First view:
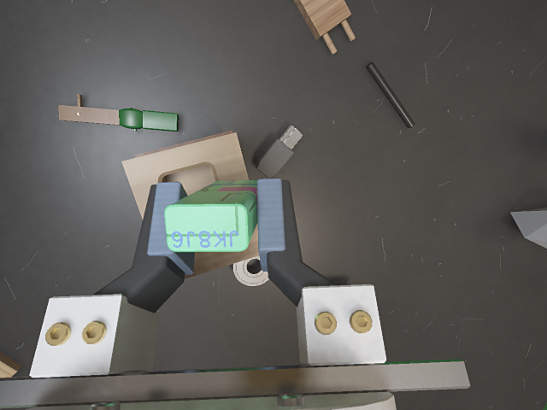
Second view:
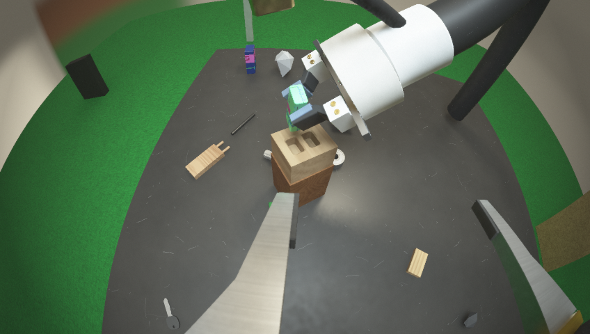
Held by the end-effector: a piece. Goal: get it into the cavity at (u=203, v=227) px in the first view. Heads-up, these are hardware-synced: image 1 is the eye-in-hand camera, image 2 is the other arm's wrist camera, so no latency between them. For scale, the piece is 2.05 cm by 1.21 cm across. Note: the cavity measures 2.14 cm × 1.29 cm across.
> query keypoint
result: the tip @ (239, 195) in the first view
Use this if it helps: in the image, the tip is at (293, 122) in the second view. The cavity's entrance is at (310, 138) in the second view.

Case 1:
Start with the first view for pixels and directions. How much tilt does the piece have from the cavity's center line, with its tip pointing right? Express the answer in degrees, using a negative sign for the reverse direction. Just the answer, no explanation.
15.1
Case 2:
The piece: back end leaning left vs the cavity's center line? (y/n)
yes
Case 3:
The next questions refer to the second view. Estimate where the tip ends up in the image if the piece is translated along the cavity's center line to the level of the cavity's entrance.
(293, 130)
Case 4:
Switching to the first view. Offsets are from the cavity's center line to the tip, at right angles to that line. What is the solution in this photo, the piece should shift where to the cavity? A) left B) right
A
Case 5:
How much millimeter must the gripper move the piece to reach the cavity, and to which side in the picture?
15 mm to the left
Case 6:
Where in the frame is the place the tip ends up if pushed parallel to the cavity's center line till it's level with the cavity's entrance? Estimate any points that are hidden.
(236, 190)
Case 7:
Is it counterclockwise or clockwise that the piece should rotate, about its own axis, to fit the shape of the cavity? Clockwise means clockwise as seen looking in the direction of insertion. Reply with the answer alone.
counterclockwise
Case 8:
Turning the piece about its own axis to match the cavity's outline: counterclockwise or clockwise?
counterclockwise
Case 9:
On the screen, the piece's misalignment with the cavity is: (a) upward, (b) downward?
(a) upward
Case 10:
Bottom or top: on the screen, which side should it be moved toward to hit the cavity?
bottom
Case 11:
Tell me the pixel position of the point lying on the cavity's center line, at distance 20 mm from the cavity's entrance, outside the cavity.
(203, 241)
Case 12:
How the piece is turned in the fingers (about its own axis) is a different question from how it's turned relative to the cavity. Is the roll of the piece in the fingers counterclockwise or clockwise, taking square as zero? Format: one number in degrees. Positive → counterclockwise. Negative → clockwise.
-0.5
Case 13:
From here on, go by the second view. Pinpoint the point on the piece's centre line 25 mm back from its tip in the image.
(295, 109)
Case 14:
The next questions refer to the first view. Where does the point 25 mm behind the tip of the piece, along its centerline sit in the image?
(226, 207)
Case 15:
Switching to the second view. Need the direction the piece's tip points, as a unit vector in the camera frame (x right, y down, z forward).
[-0.09, 0.32, 0.94]
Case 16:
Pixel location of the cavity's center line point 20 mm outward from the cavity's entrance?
(312, 125)
